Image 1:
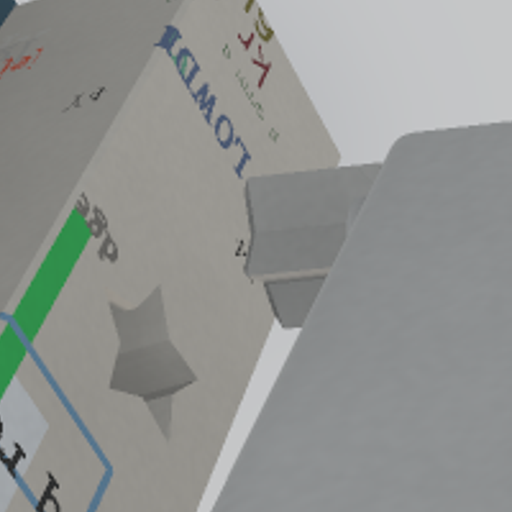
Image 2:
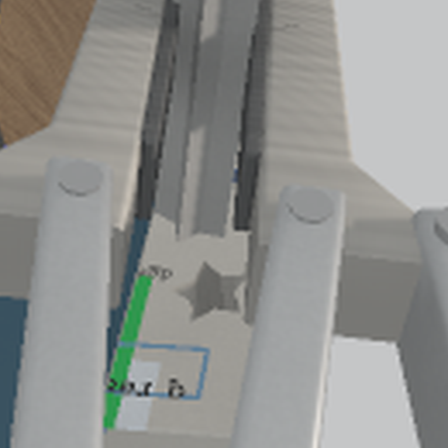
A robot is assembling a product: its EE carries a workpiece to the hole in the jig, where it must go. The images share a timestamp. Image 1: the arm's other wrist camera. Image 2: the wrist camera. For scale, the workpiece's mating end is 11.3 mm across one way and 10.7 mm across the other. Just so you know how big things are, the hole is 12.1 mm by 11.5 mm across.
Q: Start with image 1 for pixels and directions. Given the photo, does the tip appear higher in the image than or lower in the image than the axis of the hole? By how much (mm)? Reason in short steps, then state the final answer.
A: Tip at (265, 245), hole at (148, 356)
Gap along the axis ≈ 9.0 mm
Pushed straight in, it lands at (153, 278)
Its miss has a component of 73.5 px toward the top of the picture
Scale that way ≈ 14.28 px/mm
Offset = 73.5 / 14.28 = 5.1 mm
So: higher, 5.1 mm
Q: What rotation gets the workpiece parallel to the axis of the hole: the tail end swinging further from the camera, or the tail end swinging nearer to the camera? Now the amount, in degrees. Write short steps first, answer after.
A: If it were straight, the workpiece would be seen about 64° from end-on
It's seen about 69° from end-on
Its tail end leans 69 - 64 = 5° further from the camera, so its tip points nearer to the camera
So: nearer, 5°
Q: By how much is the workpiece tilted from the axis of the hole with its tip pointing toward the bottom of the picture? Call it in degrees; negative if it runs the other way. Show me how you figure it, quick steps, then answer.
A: Tip at (265, 245)
10 mm back along its center line: (402, 230)
If it were straight, that would be at (393, 208)
The difference has a component of 23.7 px toward the bottom of the picture
At about 14.56 px/mm, that's 23.7 / 14.56 = 1.6 mm
Its tail end leans asin(1.6 / 10) = 9° that way, so its tip points toward the top of the picture
So: -9
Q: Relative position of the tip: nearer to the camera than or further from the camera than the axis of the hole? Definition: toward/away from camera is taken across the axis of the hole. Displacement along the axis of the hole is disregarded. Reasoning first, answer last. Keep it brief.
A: Image 1: tip at (265, 245), hole at (148, 356)
Image 2: tip at (193, 219), hole at (210, 291)
Let g be the gap along the axis, d the offset away from image 1's camera, and s the offset downward in image 1
s ≈ -5.1 mm
In image 1 it looks 9.6 mm out along the axis: 0.87 g + 0.49 d + 0.01 s = 9.6
In image 2 it looks -1.2 mm across the axis (right is positive): 0.68 d + 0.73 s = -1.2
Solving: g = 9.0 mm, d = 3.7 mm
So: further
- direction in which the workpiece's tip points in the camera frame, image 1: [-0.98, 0.10, 0.18]
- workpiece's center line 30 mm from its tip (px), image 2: (212, 62)
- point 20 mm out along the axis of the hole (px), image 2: (198, 192)
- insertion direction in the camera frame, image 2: [0.09, 0.80, 0.60]
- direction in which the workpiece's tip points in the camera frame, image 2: [-0.09, 0.77, 0.63]
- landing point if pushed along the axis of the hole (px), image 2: (199, 262)
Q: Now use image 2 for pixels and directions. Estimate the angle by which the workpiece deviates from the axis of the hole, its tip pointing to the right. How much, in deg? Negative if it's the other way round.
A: -10
